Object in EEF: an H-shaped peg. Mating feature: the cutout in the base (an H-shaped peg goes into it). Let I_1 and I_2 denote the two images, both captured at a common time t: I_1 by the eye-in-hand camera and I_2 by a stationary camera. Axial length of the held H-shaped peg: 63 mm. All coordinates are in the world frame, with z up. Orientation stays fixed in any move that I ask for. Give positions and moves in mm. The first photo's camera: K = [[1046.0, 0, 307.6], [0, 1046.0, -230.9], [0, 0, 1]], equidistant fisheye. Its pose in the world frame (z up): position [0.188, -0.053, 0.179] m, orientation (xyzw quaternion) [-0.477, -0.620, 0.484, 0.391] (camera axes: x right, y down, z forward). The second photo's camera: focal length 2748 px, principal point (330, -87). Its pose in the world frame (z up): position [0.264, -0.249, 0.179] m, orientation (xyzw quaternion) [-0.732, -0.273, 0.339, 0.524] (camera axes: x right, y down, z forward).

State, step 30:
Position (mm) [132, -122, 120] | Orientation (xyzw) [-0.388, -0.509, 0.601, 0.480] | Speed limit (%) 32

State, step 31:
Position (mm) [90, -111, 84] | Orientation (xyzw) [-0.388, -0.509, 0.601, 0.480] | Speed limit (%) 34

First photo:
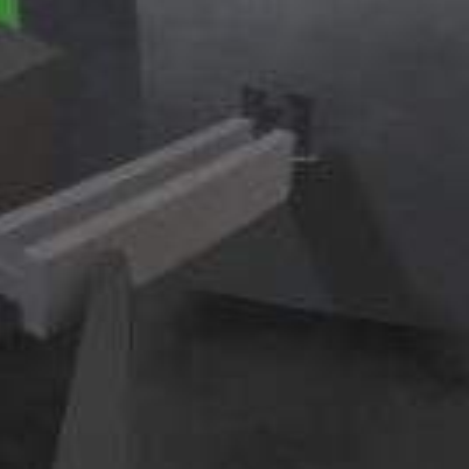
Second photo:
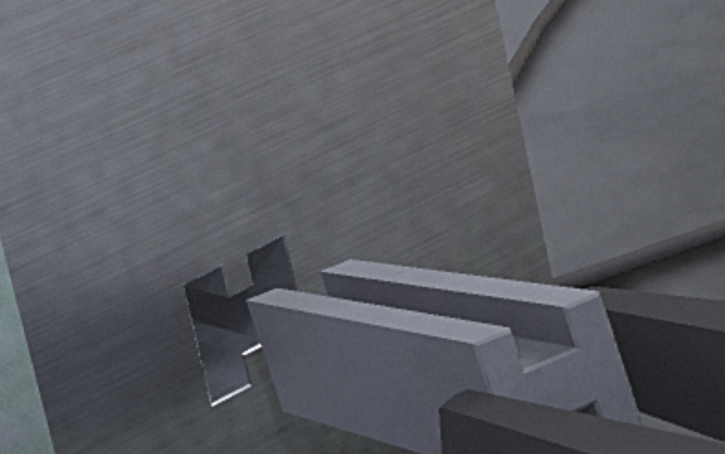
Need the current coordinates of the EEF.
[90, -111, 84]

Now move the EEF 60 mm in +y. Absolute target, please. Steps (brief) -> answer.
Now at [90, -111, 84]
Move by [0, 60, 0]
x: 90 + 0 = 90
y: -111 + 60 = -51
z: 84 + 0 = 84
So: [90, -51, 84]

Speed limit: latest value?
34%

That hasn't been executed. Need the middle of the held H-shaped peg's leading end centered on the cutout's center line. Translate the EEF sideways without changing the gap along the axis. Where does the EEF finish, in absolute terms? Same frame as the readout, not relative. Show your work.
Now at [90, -111, 84]
Move by [0, -1, 0]
x: 90 + 0 = 90
y: -111 - 1 = -112
z: 84 + 0 = 84
So: [90, -112, 84]
